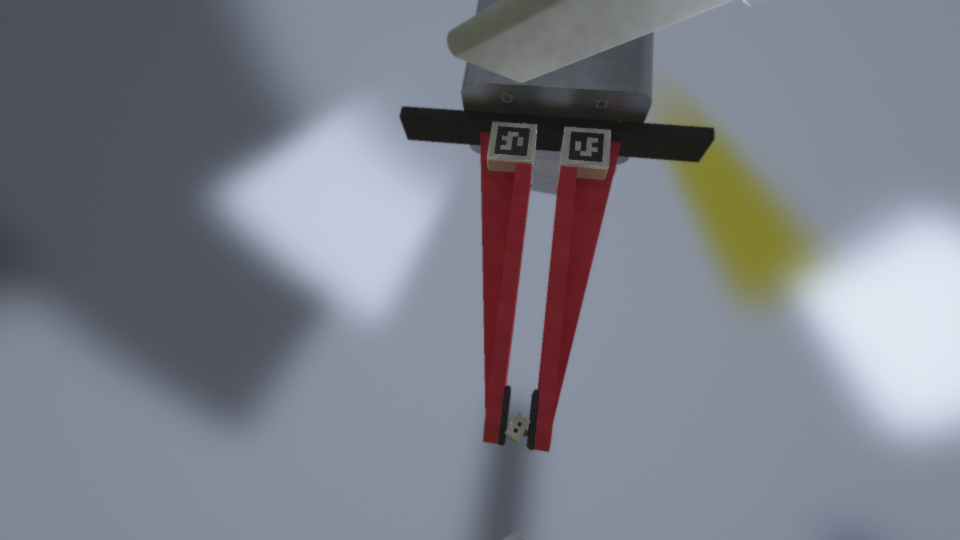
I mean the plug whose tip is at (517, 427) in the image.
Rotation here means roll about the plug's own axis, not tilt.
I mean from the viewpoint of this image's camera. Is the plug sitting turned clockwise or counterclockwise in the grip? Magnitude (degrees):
clockwise, 25.6°

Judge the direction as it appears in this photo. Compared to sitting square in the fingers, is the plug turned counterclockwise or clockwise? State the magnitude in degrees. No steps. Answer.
clockwise, 25.6°
